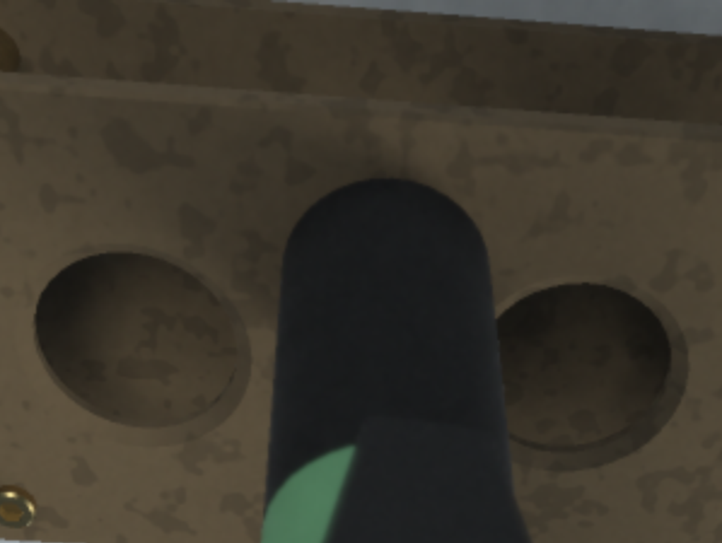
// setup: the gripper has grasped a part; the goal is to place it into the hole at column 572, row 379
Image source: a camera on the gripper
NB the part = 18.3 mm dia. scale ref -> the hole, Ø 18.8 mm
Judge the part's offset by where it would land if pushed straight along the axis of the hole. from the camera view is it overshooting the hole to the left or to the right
to the left

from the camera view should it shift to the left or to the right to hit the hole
to the right

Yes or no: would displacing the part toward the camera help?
No
